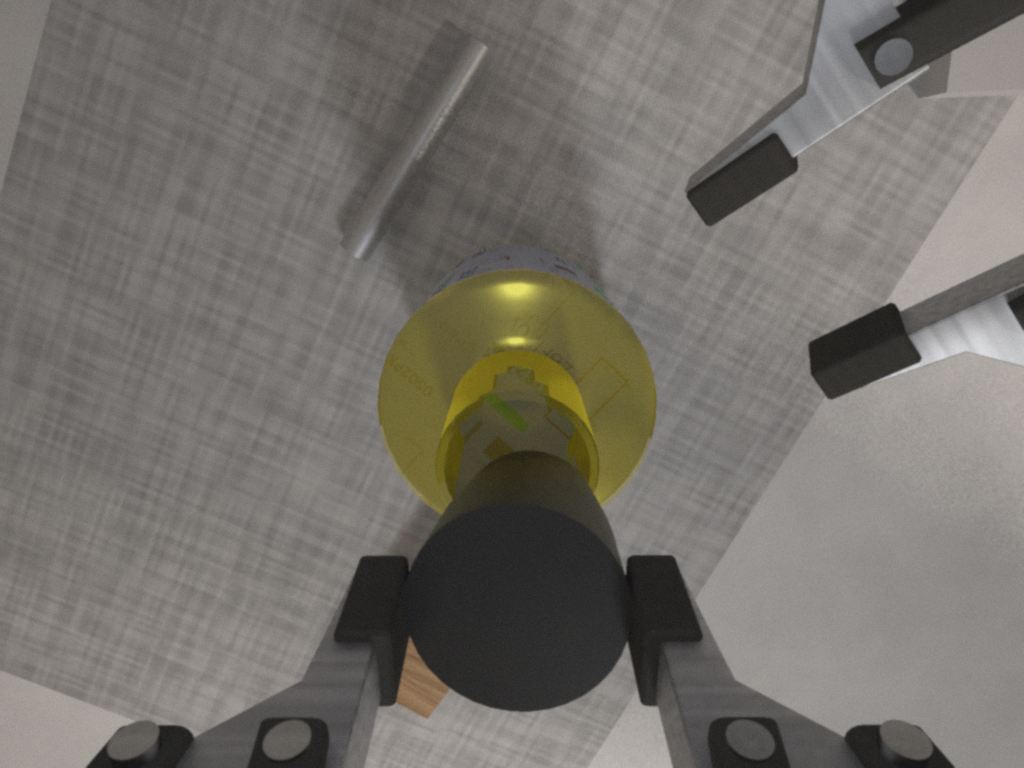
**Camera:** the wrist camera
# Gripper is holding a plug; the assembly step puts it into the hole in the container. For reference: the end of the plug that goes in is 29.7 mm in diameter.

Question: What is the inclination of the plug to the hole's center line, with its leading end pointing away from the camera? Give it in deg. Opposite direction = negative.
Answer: 4.5
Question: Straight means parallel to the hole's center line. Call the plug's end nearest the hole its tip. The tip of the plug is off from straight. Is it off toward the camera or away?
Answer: away
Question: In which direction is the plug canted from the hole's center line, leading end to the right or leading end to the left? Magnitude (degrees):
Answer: 4.3° right
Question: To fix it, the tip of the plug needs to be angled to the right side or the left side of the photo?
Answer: It needs to be angled to the left side.
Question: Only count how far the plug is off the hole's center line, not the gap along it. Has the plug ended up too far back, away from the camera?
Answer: Yes
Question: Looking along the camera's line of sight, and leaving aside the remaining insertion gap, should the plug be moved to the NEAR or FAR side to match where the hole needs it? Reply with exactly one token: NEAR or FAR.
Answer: NEAR
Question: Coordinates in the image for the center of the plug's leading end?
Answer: (530, 514)
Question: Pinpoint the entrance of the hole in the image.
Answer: (517, 470)
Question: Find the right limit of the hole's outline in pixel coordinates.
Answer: (590, 468)
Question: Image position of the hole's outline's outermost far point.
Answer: (519, 535)
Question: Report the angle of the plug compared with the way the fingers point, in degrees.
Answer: 10.9
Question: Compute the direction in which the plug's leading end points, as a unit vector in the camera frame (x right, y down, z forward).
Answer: [0.08, -0.20, 0.98]
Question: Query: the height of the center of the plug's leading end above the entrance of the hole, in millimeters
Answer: 12.6
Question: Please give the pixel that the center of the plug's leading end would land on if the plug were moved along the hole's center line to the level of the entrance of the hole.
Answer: (529, 485)
